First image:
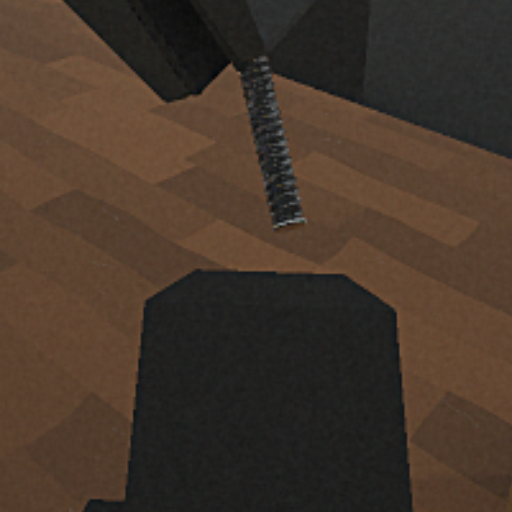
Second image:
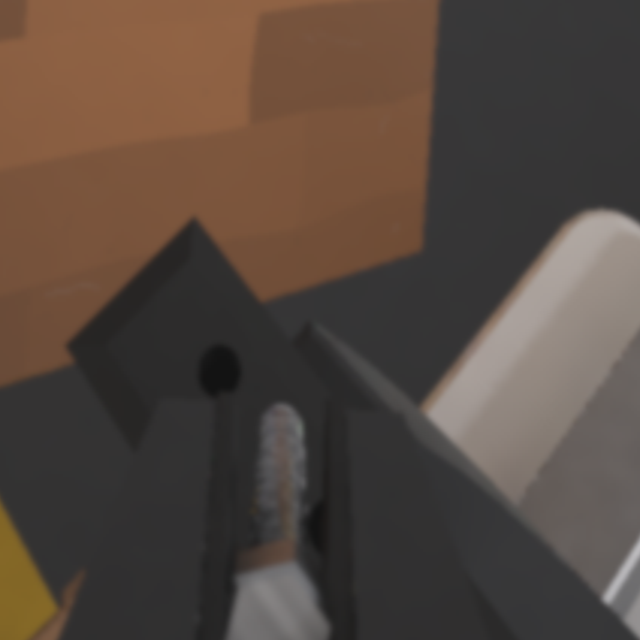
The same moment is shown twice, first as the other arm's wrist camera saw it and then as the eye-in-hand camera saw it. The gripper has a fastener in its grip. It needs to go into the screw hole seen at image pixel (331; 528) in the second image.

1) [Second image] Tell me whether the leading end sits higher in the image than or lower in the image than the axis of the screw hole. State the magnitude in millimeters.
Higher, 5.0 mm
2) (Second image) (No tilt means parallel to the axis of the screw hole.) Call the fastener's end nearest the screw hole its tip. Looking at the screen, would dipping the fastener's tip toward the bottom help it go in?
Yes
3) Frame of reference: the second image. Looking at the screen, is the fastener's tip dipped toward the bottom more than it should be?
No
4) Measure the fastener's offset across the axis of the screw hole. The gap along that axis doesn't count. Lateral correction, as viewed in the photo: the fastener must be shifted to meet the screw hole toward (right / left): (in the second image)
Right
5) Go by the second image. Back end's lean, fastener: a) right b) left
b
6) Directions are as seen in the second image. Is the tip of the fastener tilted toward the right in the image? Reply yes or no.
yes
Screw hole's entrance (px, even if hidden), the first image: [286, 343]
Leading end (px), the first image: [290, 227]
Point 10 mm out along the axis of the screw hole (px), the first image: [285, 193]
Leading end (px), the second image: [280, 430]
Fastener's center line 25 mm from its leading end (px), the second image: [277, 617]
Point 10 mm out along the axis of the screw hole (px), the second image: [344, 532]
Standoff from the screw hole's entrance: 9.9 mm
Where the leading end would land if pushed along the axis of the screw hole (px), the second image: [274, 436]
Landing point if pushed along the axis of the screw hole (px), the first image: [291, 369]
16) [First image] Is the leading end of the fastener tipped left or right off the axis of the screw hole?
Right
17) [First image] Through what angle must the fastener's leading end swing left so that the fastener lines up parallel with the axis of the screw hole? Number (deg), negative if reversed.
14
